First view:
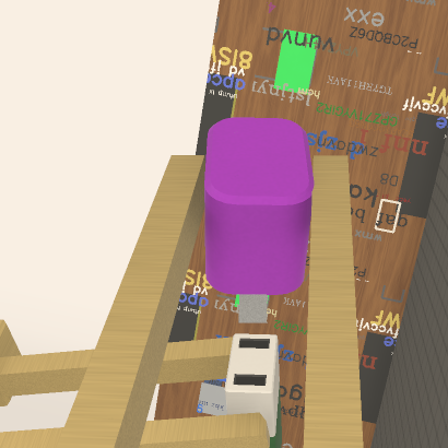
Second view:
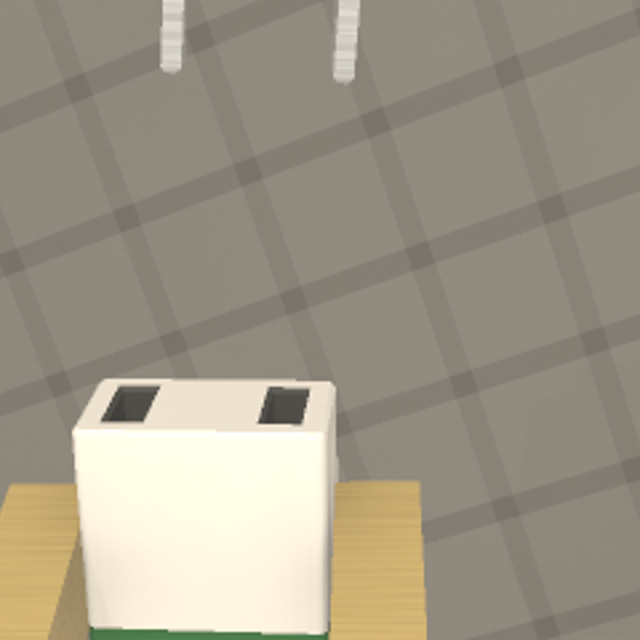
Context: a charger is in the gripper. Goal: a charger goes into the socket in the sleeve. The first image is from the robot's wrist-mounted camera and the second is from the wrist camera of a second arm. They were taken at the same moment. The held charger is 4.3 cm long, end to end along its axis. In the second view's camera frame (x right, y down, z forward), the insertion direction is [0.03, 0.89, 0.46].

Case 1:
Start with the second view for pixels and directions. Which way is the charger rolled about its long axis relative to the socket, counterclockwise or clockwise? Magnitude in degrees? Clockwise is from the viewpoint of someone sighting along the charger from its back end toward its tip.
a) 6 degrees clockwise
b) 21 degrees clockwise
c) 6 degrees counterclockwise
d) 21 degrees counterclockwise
c

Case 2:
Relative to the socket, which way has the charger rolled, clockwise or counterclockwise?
Counterclockwise

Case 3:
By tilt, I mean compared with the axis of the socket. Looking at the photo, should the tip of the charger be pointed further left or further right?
It should be pointed further right.

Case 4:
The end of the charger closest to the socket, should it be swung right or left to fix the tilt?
It should be swung right.

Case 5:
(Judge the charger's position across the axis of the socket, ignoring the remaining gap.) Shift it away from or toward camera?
Toward

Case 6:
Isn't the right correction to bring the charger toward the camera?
Yes

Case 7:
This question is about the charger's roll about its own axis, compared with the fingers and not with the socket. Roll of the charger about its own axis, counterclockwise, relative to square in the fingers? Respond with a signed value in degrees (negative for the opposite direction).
+6

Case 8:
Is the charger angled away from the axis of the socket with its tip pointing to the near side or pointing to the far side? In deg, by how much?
5 degrees to the near side

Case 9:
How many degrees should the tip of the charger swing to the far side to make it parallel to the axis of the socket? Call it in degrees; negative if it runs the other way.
+5

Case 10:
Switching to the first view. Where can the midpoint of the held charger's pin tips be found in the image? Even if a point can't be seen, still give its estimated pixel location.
(251, 300)

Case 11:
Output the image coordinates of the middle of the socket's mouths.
(252, 361)

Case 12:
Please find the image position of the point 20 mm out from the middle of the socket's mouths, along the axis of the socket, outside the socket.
(248, 305)

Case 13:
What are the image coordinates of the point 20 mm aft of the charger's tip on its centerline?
(254, 238)

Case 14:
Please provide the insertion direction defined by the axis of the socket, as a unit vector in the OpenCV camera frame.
[0.04, 0.84, 0.54]

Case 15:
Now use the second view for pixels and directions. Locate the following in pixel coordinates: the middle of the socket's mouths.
(207, 404)

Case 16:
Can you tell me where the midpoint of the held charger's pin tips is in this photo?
(257, 74)

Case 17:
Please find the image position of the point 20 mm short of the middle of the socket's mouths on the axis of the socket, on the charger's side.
(196, 157)

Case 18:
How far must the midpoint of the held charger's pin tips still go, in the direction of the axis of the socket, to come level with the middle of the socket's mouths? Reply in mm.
26 mm

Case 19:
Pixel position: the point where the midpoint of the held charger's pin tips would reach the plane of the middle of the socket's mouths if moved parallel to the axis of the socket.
(266, 397)

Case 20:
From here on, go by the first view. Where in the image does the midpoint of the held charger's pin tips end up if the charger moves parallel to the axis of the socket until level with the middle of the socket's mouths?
(256, 374)

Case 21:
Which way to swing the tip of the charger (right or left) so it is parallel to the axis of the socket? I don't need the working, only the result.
Right

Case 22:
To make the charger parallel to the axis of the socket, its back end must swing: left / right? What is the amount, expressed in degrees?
5 degrees left
